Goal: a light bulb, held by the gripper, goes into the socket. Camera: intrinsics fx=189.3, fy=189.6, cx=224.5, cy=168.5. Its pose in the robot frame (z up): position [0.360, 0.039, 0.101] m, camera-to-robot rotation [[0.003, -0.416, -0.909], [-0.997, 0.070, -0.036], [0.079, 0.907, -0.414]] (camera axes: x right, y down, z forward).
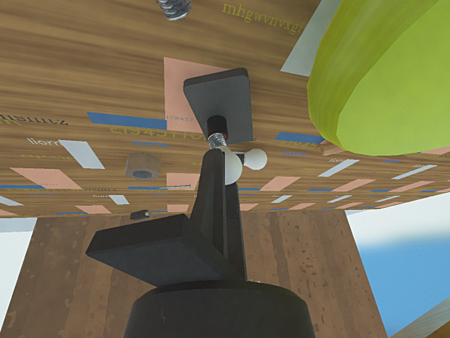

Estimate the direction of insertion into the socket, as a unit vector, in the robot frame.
[0.00, 0.00, -1.00]

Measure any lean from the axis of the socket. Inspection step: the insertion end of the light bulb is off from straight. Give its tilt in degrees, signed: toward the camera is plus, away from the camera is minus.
-4.3°

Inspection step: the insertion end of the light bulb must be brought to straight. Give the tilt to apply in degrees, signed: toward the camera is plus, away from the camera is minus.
4.3°

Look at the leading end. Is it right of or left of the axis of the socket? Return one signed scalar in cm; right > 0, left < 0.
-0.2

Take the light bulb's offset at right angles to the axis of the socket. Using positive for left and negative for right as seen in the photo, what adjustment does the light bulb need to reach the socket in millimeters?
-2 mm

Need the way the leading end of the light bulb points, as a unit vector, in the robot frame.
[-0.07, 0.20, -0.98]

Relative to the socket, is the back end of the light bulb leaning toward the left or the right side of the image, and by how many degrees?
Toward the right side, 11.5 degrees

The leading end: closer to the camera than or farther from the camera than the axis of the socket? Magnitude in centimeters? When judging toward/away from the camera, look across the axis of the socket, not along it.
closer, 0.1 cm

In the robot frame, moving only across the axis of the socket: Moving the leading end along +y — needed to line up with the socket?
no

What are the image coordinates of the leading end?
(215, 138)

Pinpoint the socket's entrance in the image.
(217, 137)

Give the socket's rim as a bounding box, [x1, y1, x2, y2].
[209, 132, 226, 142]

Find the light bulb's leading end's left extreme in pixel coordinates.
(207, 139)

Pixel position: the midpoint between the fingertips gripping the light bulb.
(221, 167)

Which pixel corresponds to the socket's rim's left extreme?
(209, 138)

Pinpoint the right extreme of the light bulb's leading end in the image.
(223, 136)

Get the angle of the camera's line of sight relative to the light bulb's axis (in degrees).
52.6 degrees

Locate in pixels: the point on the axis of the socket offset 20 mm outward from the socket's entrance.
(219, 161)

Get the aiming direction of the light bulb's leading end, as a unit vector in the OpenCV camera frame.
[-0.28, -0.84, 0.47]

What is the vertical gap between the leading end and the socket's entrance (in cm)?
0.1 cm

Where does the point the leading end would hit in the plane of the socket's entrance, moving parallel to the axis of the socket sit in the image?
(215, 136)

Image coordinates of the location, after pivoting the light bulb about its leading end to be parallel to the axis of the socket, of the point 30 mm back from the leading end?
(218, 176)
